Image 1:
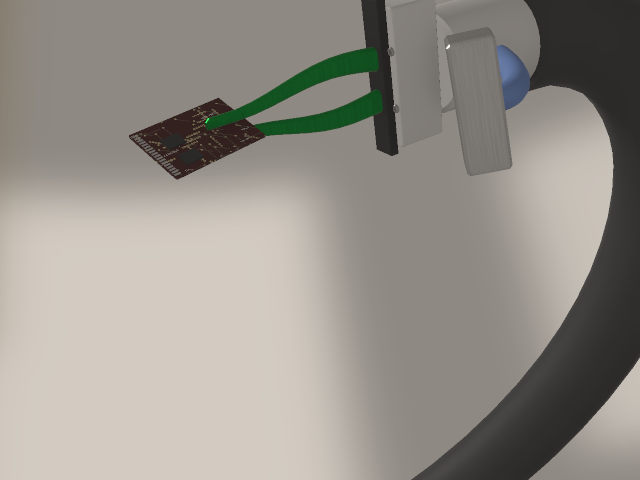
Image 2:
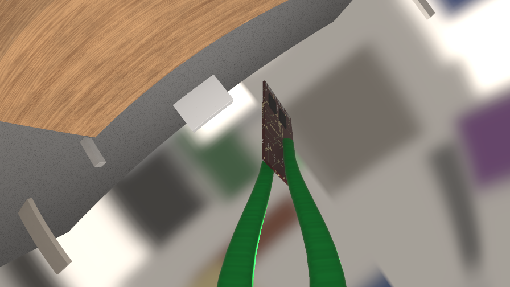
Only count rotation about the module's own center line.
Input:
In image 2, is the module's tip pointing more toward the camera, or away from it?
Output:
away
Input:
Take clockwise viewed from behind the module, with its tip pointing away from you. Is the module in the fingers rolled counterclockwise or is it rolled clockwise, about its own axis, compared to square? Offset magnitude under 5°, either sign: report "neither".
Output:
counterclockwise
